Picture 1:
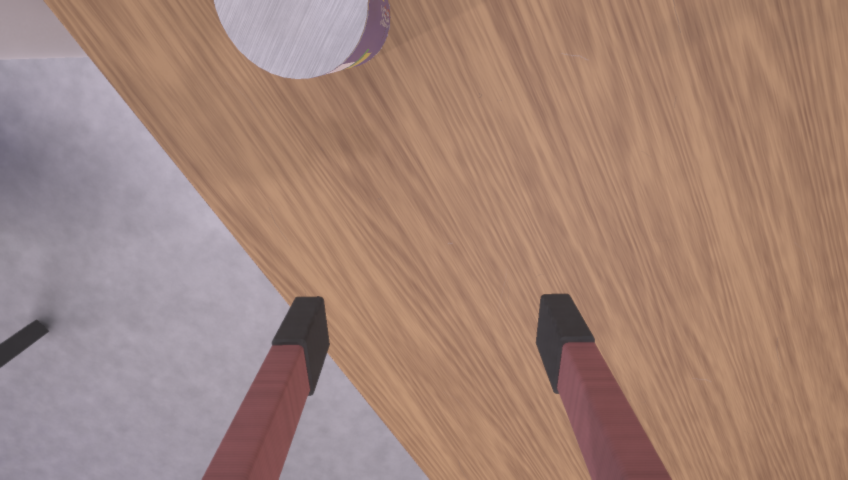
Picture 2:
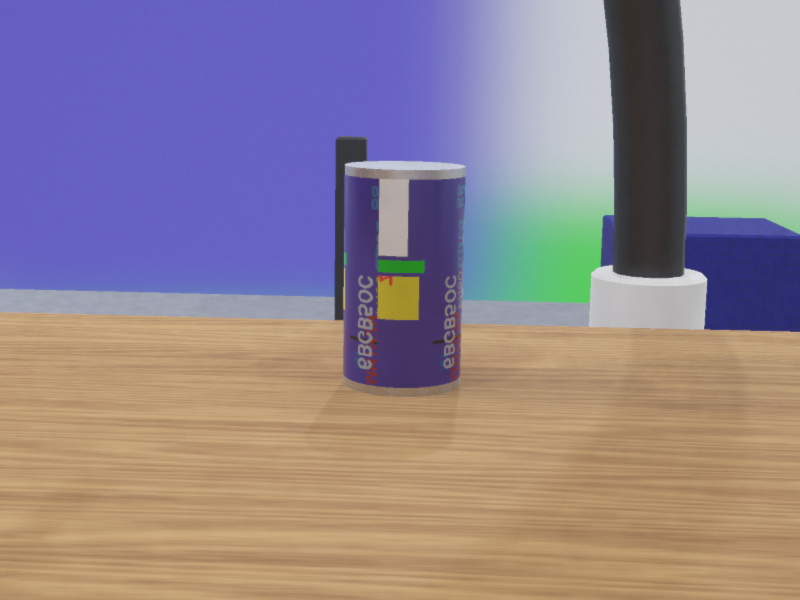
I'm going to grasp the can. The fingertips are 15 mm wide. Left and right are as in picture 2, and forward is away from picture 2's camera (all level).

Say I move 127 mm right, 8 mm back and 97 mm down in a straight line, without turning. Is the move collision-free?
Yes.
